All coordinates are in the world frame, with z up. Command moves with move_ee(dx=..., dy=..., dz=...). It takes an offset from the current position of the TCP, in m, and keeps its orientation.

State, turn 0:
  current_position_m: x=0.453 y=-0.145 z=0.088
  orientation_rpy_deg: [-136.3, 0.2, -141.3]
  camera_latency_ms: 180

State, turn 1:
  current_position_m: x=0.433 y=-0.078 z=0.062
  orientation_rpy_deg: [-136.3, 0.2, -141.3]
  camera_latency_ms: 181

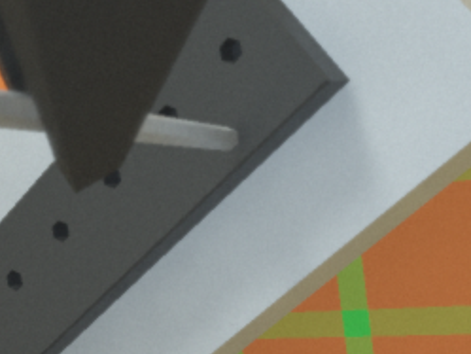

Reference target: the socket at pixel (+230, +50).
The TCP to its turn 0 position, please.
move_ee(dx=0.020, dy=-0.067, dz=0.026)
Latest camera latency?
181 ms
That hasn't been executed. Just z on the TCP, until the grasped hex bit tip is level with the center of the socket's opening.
move_ee(dx=0.000, dy=0.000, dz=-0.002)
